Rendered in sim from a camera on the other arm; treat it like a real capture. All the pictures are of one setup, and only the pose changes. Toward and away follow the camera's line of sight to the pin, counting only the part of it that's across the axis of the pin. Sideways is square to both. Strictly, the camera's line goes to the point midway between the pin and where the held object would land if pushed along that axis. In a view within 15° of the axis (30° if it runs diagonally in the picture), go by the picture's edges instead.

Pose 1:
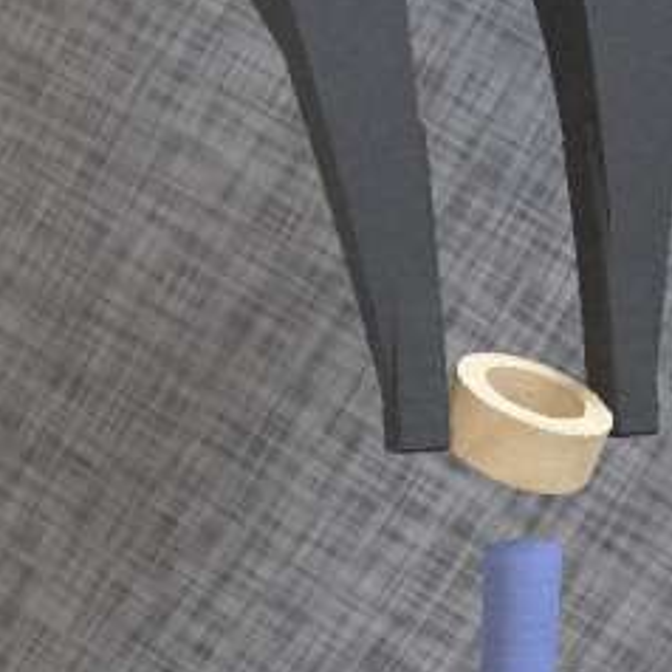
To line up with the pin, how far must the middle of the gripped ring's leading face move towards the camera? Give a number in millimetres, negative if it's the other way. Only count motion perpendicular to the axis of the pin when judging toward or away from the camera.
0.8
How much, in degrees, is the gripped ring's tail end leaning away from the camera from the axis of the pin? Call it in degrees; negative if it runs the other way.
-15.2
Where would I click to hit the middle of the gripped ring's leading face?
[513, 449]

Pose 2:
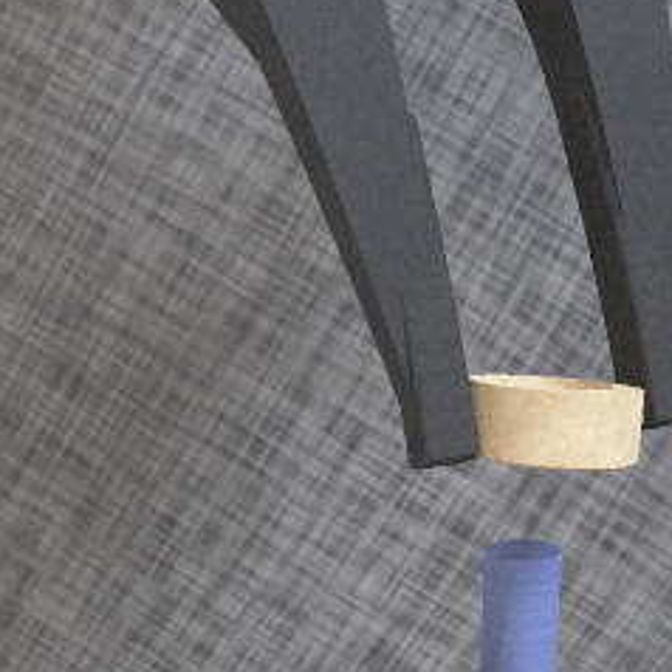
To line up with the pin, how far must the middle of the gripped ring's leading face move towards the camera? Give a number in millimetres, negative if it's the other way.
-8.3
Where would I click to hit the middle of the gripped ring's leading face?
[550, 455]

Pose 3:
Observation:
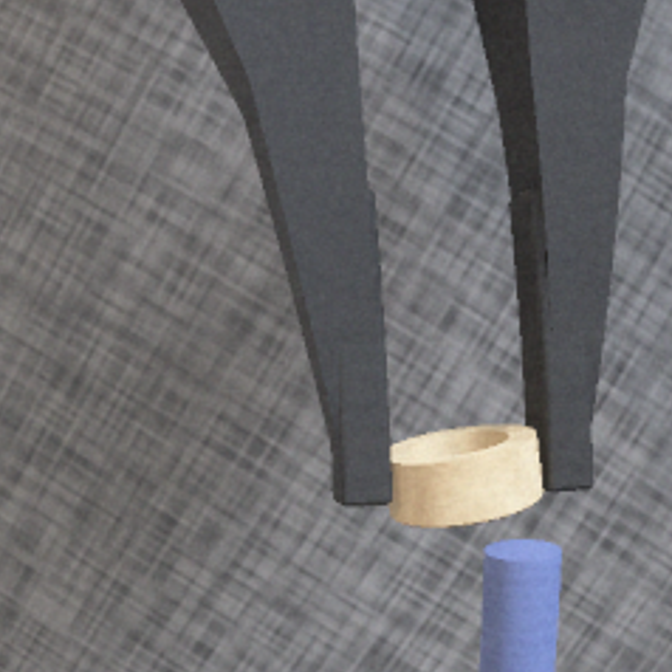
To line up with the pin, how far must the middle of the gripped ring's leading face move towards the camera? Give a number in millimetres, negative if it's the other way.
5.3
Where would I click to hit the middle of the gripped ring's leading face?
[466, 504]

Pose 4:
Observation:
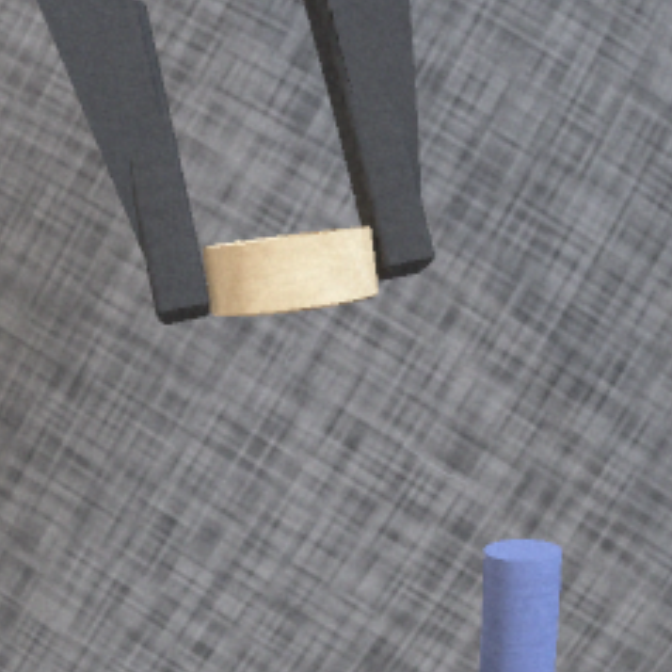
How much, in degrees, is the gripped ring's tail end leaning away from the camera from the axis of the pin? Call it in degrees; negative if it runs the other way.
-3.9
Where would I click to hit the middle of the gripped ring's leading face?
[294, 304]

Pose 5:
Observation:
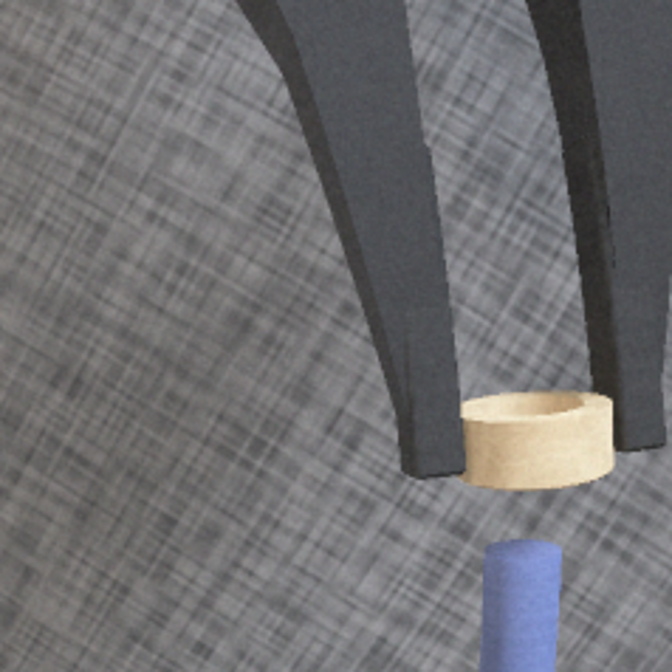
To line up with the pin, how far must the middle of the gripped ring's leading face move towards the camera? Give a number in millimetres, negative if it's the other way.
2.0
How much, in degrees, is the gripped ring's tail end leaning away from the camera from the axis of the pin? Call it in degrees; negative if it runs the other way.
-2.8
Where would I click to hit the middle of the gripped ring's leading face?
[533, 469]

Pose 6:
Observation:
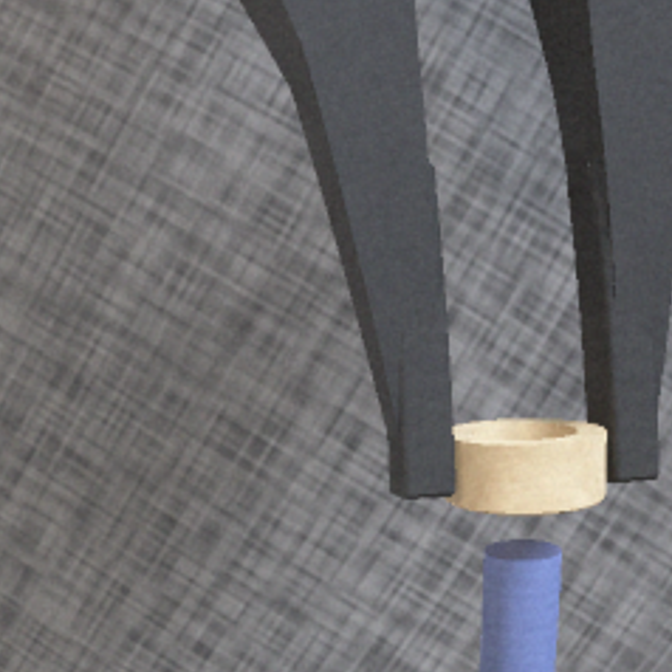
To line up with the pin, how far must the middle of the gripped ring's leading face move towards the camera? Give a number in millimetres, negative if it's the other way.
0.0
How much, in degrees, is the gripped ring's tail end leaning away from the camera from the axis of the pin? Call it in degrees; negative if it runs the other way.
0.0
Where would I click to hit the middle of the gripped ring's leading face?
[524, 496]

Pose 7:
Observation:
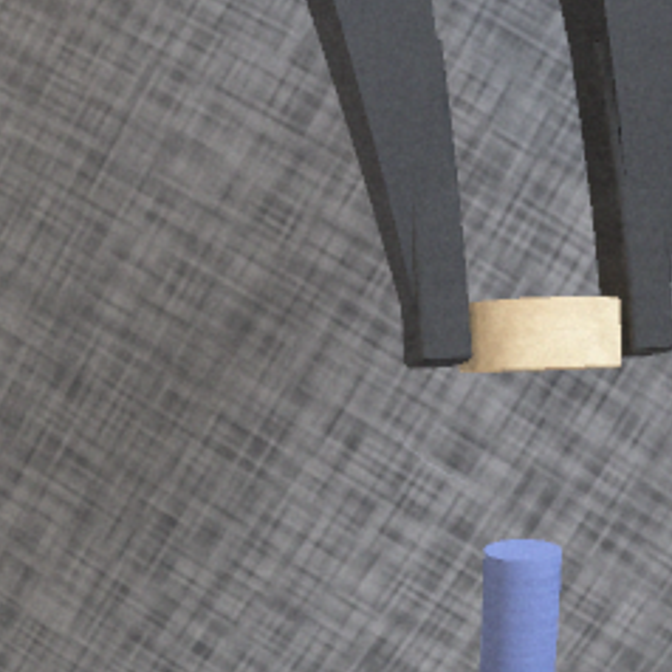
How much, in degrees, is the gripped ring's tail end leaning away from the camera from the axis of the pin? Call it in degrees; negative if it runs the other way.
5.4
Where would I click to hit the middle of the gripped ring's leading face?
[540, 370]

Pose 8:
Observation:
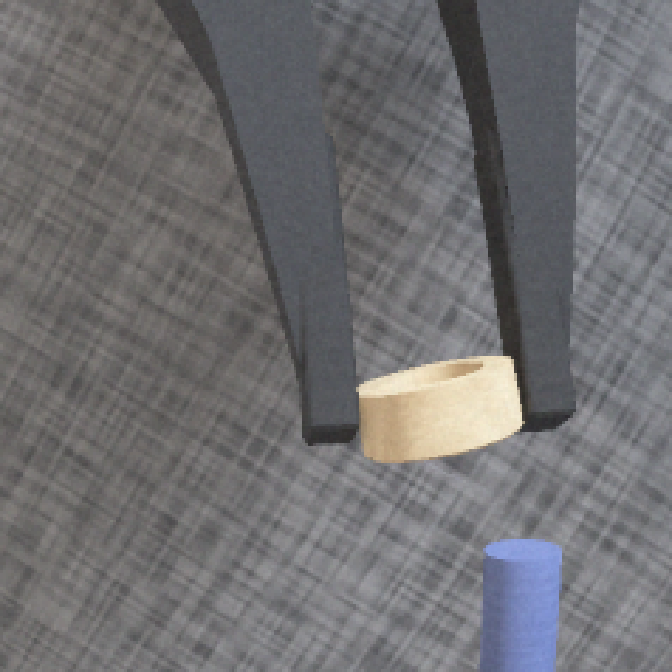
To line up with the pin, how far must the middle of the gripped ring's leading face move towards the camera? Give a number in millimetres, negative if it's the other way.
0.7
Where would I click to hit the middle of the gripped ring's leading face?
[444, 439]
